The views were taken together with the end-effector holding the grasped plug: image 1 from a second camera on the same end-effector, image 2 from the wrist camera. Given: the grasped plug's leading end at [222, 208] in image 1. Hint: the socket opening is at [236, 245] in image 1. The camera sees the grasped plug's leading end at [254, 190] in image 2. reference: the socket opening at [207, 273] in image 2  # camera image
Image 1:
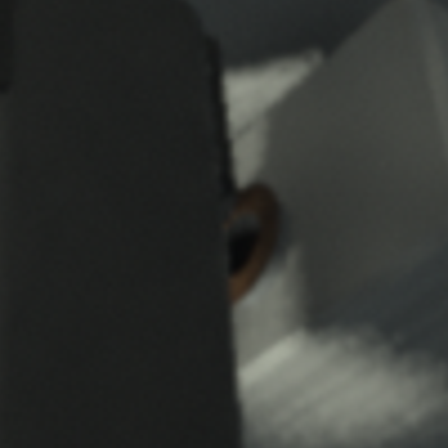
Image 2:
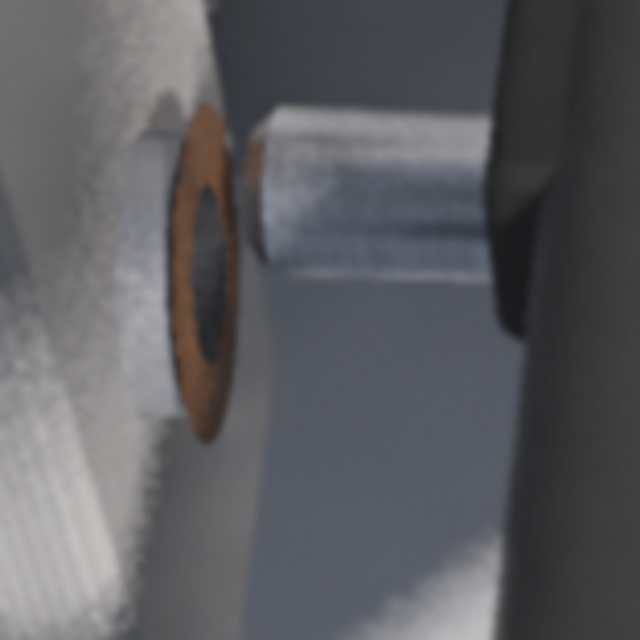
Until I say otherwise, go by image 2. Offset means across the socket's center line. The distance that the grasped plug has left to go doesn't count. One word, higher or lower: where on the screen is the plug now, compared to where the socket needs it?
higher
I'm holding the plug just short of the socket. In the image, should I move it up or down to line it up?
down
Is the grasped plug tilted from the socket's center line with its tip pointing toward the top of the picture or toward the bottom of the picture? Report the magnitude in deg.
Up, 1.8 degrees
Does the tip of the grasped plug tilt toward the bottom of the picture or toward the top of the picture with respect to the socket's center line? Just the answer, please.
Up
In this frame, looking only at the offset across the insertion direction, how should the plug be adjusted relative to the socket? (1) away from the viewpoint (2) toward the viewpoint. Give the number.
2
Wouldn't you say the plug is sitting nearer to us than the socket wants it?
No
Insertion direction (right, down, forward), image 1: [0.87, 0.38, 0.31]
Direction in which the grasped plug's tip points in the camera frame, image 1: [0.88, 0.35, 0.33]
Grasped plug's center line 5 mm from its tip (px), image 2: [408, 193]
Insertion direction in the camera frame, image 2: [-1.00, 0.01, 0.02]
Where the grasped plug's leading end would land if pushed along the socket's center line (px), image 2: [219, 190]
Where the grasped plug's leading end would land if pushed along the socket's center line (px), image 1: [233, 213]
